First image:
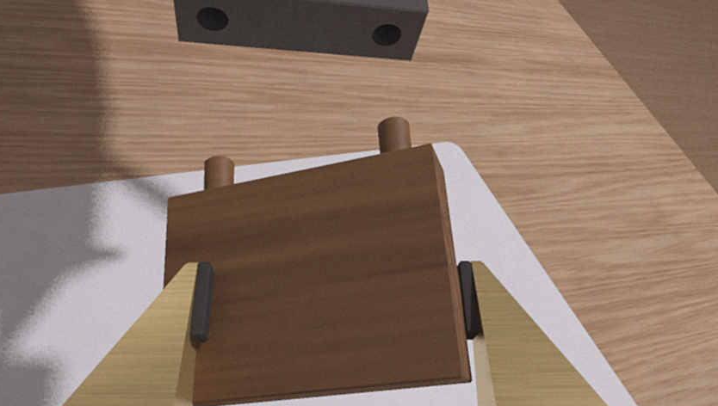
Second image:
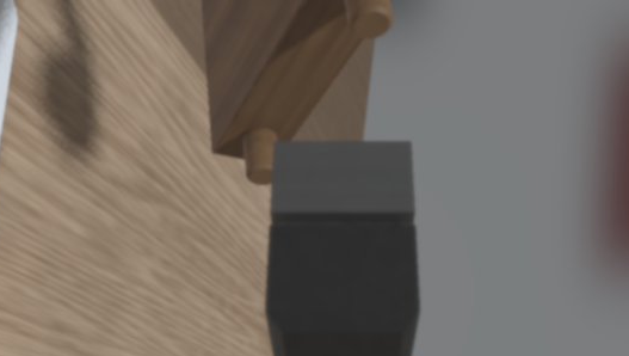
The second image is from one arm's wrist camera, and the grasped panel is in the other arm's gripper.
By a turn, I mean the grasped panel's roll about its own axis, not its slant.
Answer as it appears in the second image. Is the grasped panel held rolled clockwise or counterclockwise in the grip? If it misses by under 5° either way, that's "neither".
Clockwise
